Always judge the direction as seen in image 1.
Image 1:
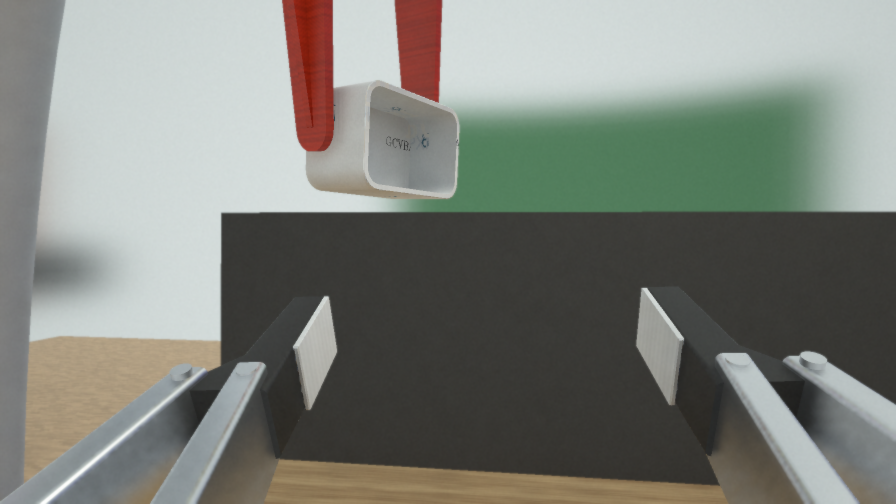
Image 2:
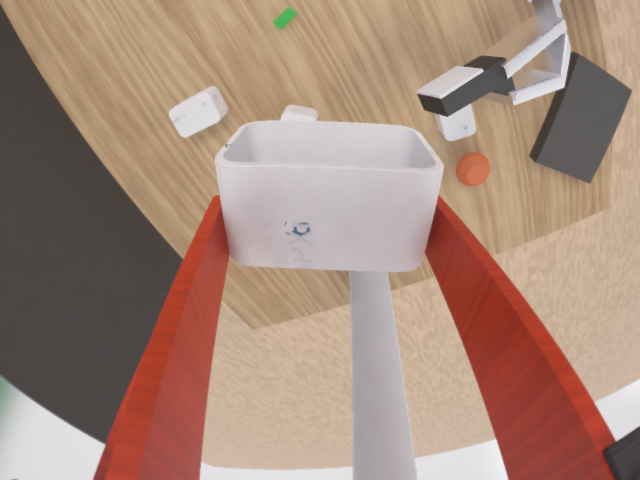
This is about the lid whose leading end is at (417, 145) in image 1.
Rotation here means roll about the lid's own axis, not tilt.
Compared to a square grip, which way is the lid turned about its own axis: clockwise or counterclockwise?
clockwise
